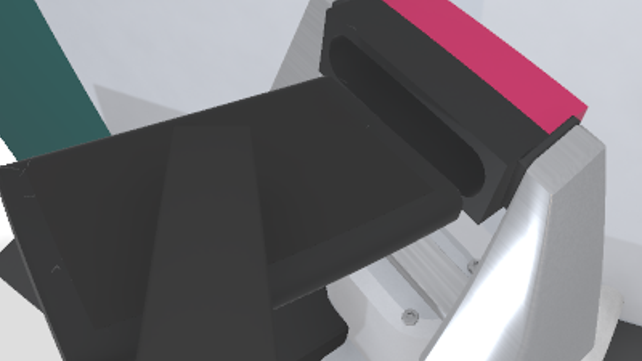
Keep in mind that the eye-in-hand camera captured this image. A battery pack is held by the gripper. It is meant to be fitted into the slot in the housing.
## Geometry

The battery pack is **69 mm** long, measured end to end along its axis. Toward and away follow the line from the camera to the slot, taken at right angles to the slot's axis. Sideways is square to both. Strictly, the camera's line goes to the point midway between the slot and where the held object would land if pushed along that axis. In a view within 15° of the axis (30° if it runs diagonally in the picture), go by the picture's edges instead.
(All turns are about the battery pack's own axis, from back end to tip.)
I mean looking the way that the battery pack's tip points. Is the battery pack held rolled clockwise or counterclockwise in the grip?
counterclockwise
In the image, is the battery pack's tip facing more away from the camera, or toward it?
away
